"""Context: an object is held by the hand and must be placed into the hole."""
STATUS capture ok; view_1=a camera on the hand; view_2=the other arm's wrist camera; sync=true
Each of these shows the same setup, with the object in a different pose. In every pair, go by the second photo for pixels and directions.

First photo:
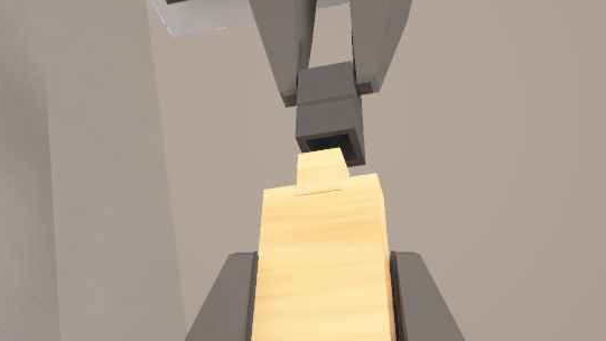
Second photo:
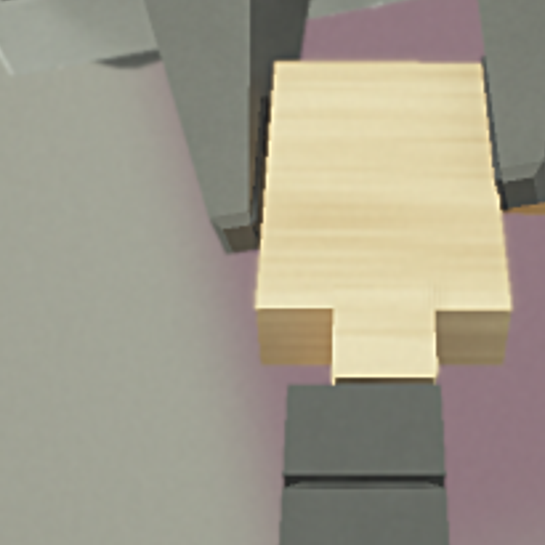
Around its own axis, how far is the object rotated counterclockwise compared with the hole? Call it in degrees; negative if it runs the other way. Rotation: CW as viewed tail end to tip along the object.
0
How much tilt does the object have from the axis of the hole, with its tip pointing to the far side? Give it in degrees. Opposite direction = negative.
-1
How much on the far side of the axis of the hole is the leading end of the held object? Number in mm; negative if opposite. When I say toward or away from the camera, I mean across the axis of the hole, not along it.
0.5
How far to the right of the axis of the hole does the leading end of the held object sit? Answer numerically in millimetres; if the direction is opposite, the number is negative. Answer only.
1.9
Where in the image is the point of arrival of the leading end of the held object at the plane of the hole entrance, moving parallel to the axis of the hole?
(384, 430)
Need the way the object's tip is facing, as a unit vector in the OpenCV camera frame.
[0.00, 0.70, -0.71]

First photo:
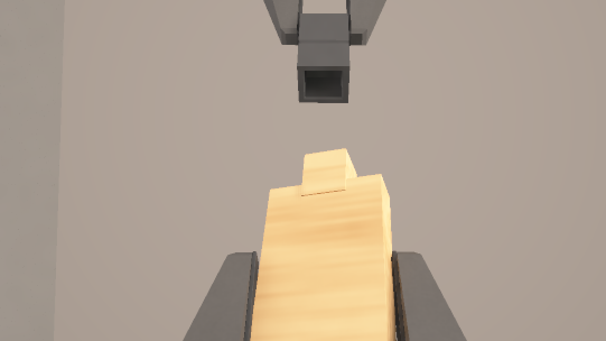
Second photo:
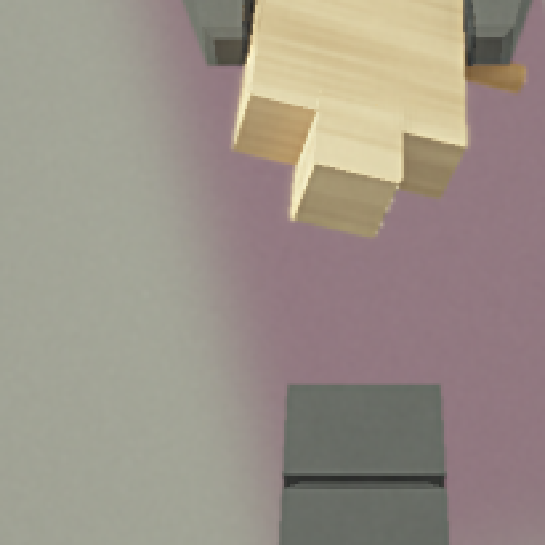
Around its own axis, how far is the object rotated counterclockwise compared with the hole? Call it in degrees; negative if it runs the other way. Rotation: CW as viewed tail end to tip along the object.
17
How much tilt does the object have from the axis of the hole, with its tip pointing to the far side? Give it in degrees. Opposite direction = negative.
1
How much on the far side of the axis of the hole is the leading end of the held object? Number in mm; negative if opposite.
-1.7
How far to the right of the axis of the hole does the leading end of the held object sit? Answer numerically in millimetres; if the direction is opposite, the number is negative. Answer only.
-2.1
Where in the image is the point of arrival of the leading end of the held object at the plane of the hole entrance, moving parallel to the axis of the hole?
(341, 417)
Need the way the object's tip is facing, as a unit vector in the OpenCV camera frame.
[-0.04, 0.71, -0.70]
